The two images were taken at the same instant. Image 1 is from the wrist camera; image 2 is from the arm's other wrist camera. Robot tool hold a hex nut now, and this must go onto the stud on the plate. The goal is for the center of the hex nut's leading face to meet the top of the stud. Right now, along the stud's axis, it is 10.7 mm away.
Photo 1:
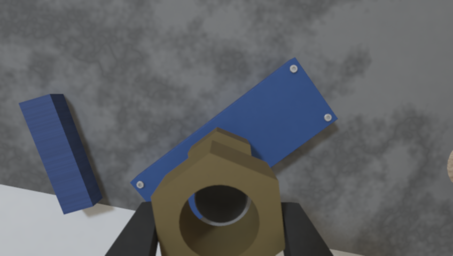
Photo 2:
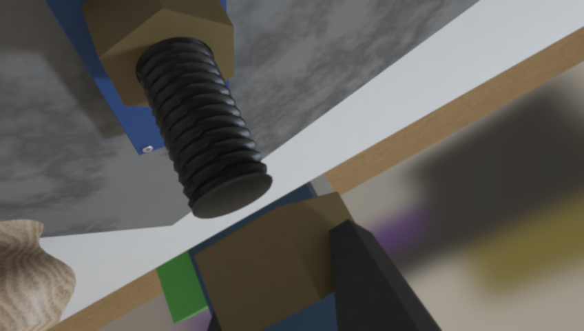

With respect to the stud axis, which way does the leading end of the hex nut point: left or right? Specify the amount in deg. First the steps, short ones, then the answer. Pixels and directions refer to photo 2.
Leading end at (267, 231)
20 mm back along its center line: (300, 302)
If it were straight, that would be at (300, 302)
The difference has a component of 0.0 px left
At about 3.99 px/mm, that's 0.0 / 3.99 = 0.0 mm
Its rear end leans asin(0.0 / 20) = 0° that way
=> 0°

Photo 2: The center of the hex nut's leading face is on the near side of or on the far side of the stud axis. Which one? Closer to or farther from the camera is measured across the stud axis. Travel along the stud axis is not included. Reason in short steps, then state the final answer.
Photo 2: leading end at (267, 231), stud at (235, 199)
Photo 1: leading end at (219, 196), stud at (220, 198)
Let g be the gap along the axis, d the offset away from photo 2's camera, and s the offset to the right in photo 2
s ≈ 4.3 mm
In photo 2 it looks 11.4 mm out along the axis: 0.95 g + 0.3 d - 0.01 s = 11.4
In photo 1 it looks -1.1 mm out along the axis: 0.4 g - 0.66 d - 0.63 s = -1.1
Solving: g = 10.8 mm, d = 4.1 mm
=> far side

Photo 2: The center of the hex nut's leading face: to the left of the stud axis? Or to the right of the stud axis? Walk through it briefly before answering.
Leading end at (267, 231), stud at (235, 199)
Gap along the axis ≈ 10.7 mm
Pushed straight on, it lands at (251, 196)
Its miss has a component of 15.8 px right
Scale that way ≈ 3.67 px/mm
Offset = 15.8 / 3.67 = 4.3 mm
=> right
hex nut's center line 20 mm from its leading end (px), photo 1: (219, 222)
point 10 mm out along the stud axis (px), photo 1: (220, 209)
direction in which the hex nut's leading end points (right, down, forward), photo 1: [-0.02, -0.14, 0.99]
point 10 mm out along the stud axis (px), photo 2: (250, 233)
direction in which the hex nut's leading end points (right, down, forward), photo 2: [-0.44, -0.84, 0.31]
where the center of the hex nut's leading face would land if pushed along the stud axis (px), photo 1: (220, 185)
